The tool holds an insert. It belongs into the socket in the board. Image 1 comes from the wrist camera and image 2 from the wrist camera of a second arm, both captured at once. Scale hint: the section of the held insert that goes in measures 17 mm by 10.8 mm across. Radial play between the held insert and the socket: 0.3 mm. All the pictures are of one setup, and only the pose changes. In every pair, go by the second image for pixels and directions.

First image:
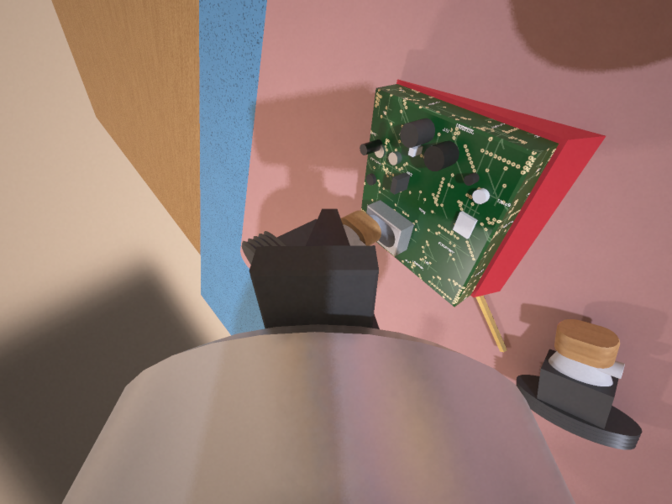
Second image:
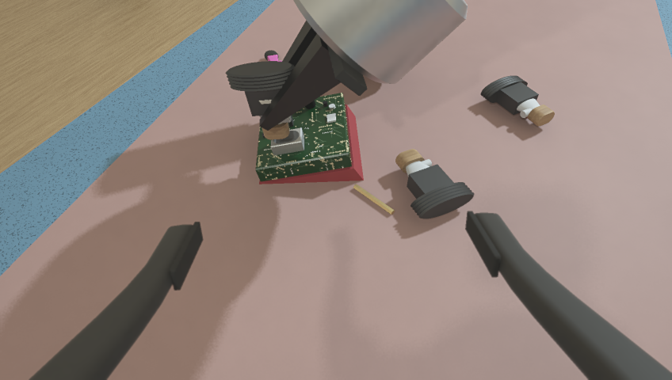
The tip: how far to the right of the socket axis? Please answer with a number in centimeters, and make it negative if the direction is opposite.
-0.48
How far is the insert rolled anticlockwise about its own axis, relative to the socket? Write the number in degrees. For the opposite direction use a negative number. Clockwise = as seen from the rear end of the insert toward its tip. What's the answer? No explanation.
-5
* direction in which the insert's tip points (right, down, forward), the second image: [0.11, 0.67, 0.73]

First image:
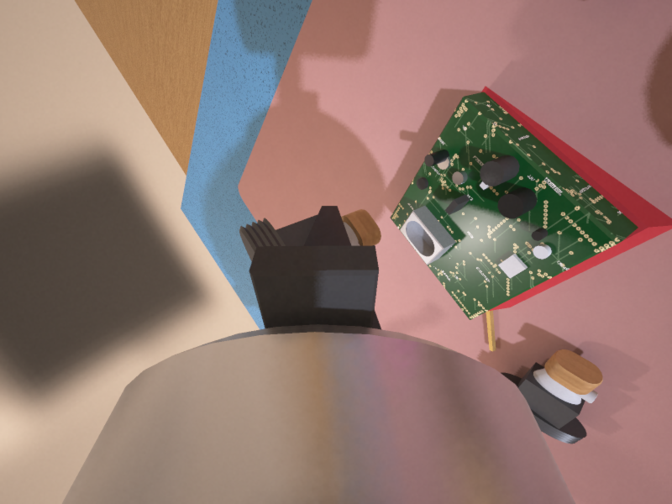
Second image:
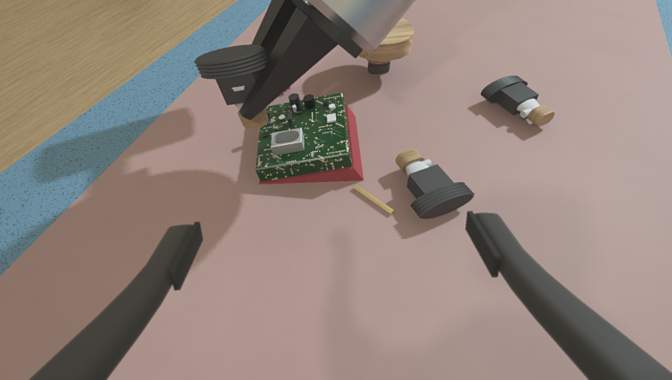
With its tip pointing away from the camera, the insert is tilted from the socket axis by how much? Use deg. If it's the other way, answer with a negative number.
0
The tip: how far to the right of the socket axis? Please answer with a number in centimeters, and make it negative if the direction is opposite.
-1.47
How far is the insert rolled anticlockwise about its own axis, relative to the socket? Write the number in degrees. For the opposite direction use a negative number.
-2
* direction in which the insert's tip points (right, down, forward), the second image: [0.18, 0.66, 0.73]

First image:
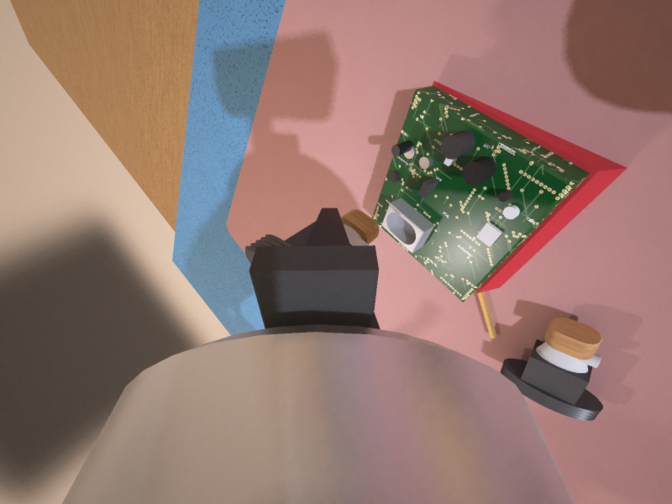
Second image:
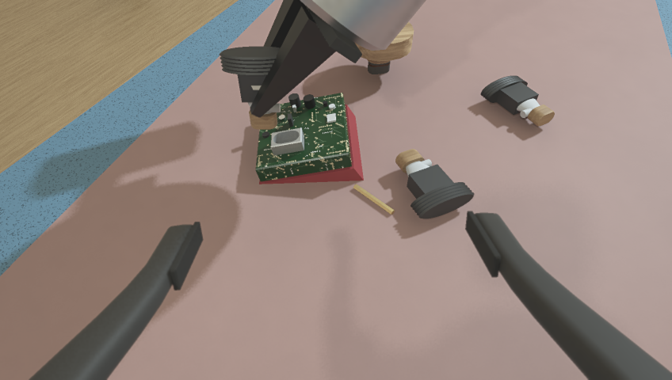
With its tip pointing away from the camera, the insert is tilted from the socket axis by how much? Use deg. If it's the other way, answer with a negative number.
-1
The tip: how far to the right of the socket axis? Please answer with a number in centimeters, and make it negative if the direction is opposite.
-1.04
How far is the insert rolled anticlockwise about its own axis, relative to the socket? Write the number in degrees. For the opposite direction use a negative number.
-1
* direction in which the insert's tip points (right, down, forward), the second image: [-0.01, 0.73, 0.68]

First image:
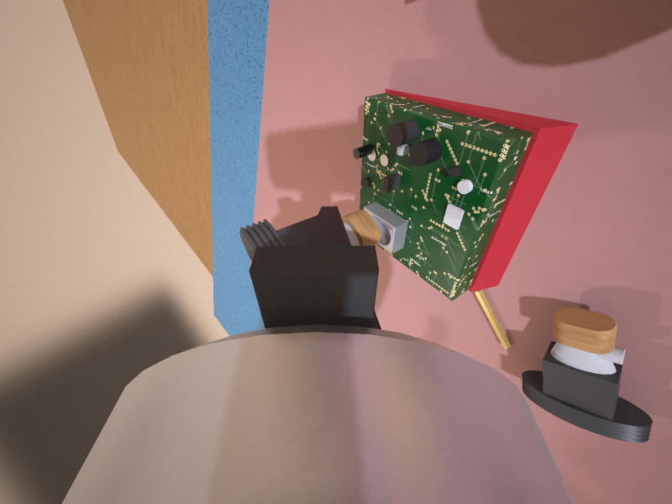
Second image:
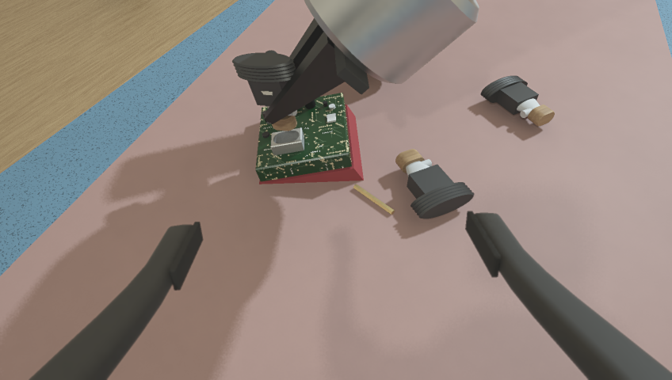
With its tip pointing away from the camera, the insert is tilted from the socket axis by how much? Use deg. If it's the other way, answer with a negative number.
-1
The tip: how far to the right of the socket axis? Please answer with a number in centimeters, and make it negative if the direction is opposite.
0.18
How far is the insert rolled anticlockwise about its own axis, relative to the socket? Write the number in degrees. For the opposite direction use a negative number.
-24
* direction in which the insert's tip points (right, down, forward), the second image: [0.19, 0.66, 0.72]

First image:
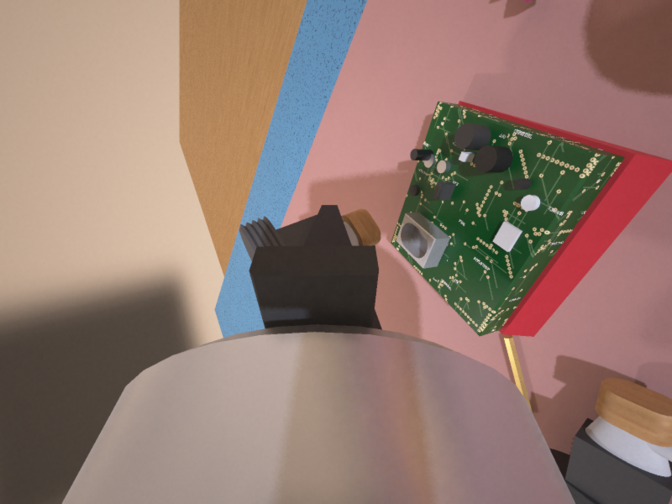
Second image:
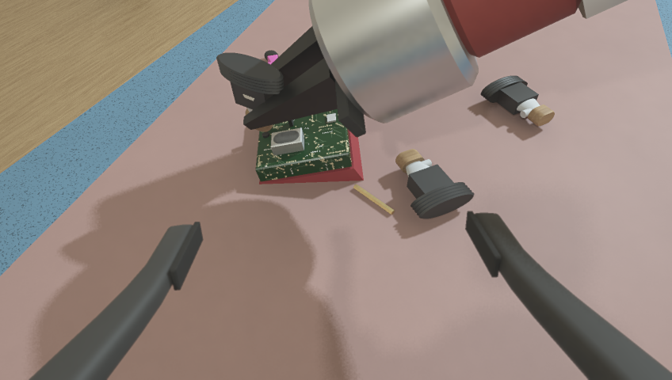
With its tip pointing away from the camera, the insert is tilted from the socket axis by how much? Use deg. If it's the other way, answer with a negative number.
15
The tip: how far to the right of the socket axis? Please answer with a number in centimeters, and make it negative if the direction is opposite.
-1.26
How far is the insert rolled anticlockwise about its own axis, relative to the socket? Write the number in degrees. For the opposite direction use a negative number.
-28
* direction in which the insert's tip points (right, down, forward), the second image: [-0.02, 0.51, 0.86]

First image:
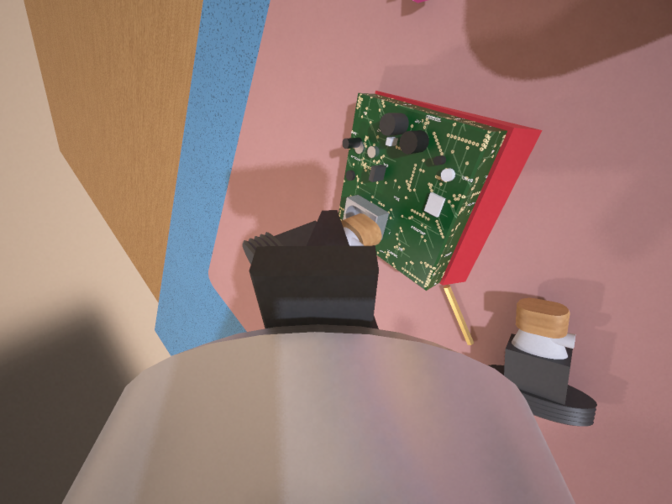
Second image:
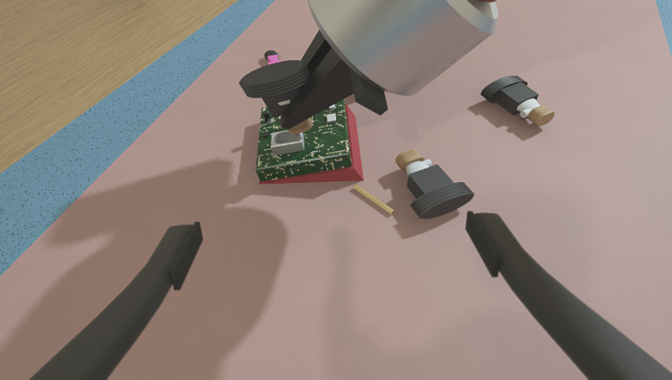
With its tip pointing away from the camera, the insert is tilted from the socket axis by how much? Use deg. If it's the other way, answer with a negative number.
9
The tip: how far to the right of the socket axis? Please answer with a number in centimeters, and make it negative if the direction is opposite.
1.10
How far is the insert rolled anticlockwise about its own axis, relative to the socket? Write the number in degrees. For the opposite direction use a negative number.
0
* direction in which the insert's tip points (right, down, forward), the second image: [0.26, 0.50, 0.83]
